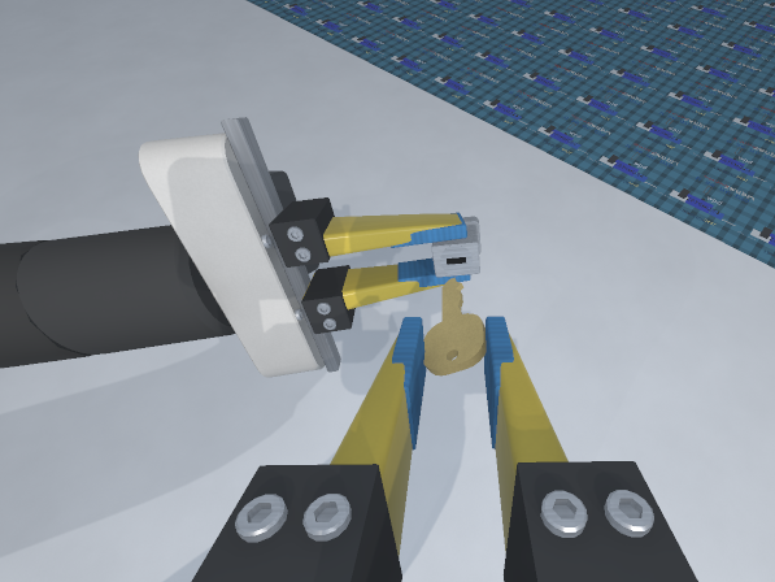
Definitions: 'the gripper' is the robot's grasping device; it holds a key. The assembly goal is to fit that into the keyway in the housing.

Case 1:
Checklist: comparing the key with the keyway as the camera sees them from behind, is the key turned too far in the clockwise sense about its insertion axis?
No
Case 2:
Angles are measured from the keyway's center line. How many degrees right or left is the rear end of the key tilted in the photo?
1.9° right.
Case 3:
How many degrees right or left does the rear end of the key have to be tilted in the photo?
1.9° left.
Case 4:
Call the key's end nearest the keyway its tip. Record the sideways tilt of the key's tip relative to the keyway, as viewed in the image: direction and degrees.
Left, 1.9°
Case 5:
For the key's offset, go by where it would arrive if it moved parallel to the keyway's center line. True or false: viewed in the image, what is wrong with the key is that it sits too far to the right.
False
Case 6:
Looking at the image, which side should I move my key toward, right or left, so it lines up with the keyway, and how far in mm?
Right, 1.1 mm
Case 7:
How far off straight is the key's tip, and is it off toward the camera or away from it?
9.5°, toward the camera
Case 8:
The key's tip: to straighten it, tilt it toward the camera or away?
Away, by 9.5°.
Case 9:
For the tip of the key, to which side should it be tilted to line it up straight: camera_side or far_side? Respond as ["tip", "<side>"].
["tip", "far_side"]
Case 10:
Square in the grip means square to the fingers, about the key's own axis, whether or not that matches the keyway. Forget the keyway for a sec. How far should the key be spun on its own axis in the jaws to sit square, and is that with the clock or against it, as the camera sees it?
23.6 degrees with the clock
